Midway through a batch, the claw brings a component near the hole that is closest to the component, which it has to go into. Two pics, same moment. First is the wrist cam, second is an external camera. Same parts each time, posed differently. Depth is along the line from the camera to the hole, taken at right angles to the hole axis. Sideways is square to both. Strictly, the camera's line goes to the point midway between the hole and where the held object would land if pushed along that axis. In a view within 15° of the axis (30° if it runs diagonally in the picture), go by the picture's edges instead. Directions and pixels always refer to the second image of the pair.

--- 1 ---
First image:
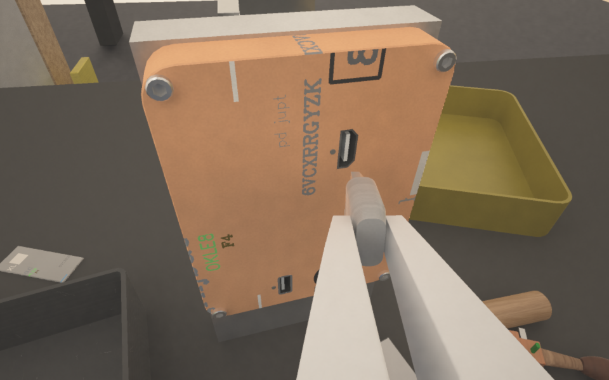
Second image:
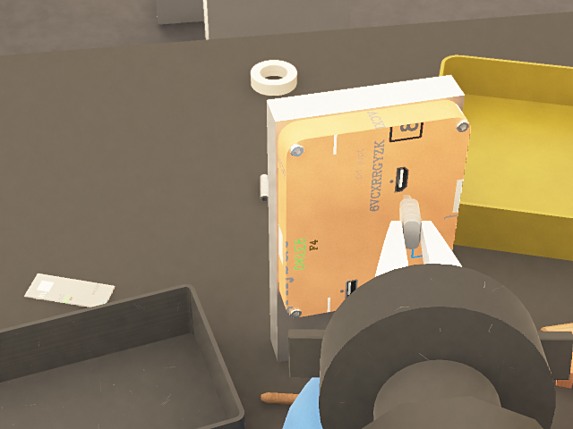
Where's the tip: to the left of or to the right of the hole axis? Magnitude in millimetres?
Left, 4 mm
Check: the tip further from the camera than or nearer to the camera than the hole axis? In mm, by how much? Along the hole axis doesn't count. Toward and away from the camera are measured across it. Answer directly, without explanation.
Further, 8 mm
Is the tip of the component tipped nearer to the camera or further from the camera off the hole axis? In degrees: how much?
Further, 20.9°
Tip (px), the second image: (407, 207)

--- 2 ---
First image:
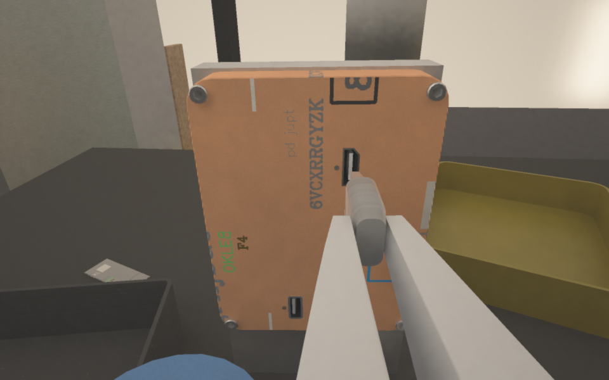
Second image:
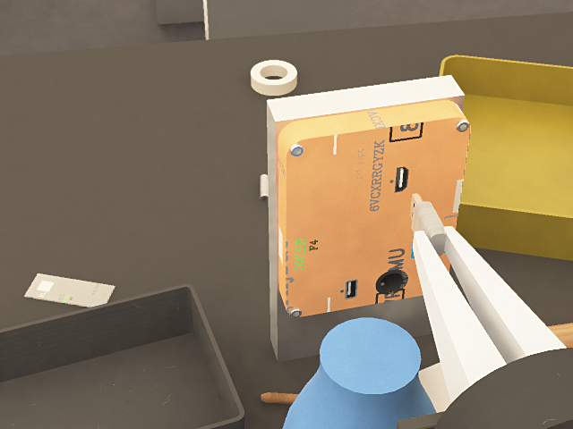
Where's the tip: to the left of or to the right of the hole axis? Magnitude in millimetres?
0 mm
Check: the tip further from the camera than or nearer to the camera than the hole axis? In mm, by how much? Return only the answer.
0 mm
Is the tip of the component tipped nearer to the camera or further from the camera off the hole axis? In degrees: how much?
0.0°
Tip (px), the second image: (415, 204)

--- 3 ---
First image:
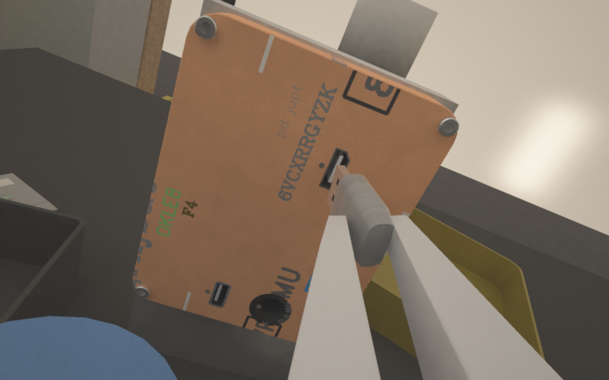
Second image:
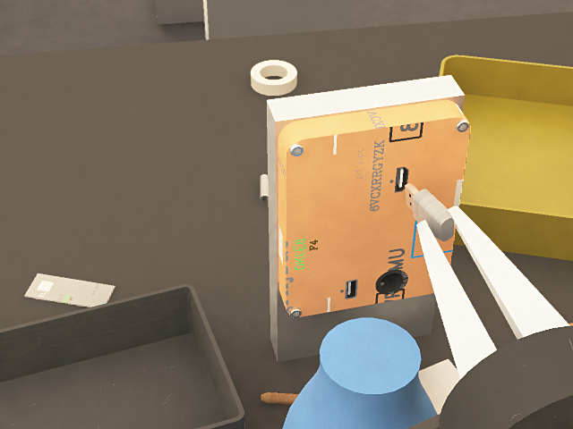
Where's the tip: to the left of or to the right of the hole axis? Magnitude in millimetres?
0 mm
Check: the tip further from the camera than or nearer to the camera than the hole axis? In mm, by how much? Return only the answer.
0 mm
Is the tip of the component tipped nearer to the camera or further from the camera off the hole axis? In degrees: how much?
Nearer, 9.2°
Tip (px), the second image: (408, 192)
